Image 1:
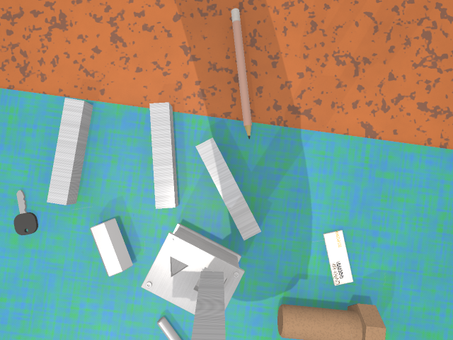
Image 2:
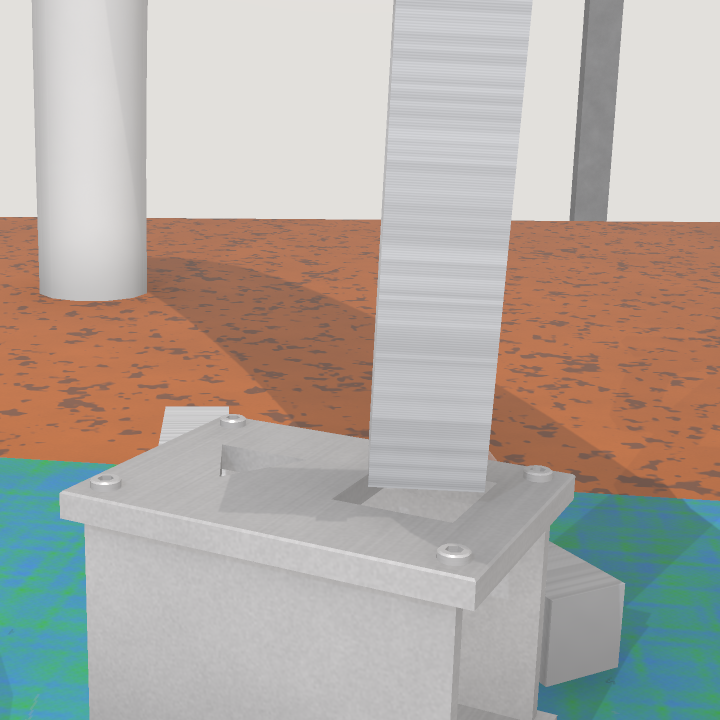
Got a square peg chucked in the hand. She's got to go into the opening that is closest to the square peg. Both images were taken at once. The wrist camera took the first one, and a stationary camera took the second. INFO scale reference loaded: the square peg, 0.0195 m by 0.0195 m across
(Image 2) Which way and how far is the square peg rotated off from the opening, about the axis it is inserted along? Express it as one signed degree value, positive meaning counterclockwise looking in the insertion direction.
+25°
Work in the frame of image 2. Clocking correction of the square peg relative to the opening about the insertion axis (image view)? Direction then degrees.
CW 25 deg
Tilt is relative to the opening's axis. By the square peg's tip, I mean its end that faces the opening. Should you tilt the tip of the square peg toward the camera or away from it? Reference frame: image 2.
toward
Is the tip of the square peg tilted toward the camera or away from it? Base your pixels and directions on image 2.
away
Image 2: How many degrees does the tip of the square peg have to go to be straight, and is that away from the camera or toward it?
8°, toward the camera
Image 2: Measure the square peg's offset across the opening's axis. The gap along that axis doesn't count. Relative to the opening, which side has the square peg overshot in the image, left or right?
Right
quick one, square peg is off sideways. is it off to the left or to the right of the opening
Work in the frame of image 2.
to the right
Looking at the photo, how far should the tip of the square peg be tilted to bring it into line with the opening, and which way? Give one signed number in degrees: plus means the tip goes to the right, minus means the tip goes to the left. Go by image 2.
2°
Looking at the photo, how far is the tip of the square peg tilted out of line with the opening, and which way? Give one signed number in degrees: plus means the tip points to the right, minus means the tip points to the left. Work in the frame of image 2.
-2°
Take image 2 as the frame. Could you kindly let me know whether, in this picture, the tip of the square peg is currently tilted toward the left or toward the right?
The tip is tilted toward the left.
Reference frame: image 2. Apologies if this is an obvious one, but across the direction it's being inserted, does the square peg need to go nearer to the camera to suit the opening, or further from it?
nearer
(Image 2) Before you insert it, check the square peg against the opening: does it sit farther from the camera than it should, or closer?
Farther
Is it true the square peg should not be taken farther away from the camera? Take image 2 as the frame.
Yes
